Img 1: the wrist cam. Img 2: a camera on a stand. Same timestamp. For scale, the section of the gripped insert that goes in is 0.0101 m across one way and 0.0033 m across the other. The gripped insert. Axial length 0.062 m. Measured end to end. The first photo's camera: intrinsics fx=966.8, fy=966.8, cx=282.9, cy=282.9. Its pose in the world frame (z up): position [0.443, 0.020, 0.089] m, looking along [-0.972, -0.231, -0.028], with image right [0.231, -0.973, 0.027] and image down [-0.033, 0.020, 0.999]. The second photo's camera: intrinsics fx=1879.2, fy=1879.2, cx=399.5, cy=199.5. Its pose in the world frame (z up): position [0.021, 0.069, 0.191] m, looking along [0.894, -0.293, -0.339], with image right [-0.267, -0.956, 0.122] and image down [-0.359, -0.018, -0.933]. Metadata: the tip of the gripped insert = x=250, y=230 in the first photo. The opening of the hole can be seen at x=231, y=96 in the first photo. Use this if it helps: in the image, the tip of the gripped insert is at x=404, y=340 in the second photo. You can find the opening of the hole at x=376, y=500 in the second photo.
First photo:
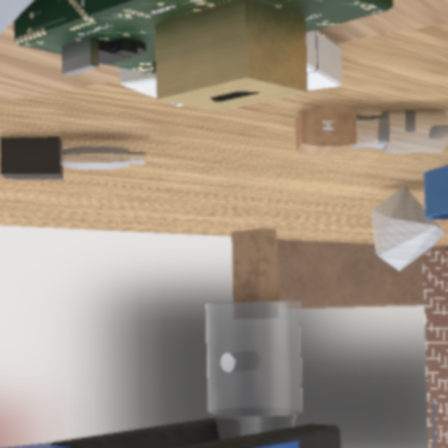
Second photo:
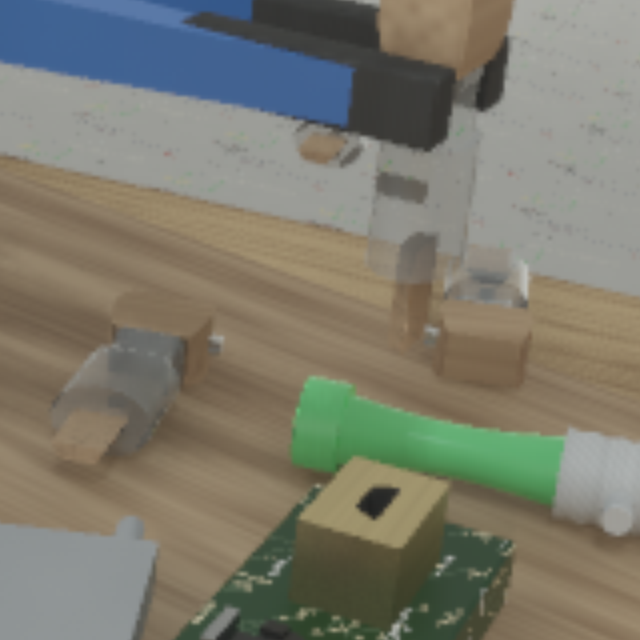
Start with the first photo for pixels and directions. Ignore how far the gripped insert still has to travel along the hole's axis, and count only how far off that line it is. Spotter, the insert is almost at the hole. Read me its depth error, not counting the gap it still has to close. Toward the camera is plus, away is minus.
+2.9 mm
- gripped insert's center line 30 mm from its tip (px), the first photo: x=254, y=393
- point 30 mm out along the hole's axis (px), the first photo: x=235, y=255
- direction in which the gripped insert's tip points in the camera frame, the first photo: [-0.03, -1.00, 0.03]
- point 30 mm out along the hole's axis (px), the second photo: x=399, y=323
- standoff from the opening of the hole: 25.6 mm
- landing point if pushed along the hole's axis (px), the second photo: x=384, y=489
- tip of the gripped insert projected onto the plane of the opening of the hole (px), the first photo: x=246, y=92
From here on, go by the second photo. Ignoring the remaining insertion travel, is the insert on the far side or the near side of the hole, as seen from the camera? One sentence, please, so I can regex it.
It is on the far side.
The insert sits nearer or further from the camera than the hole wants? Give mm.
Further, 4.0 mm.
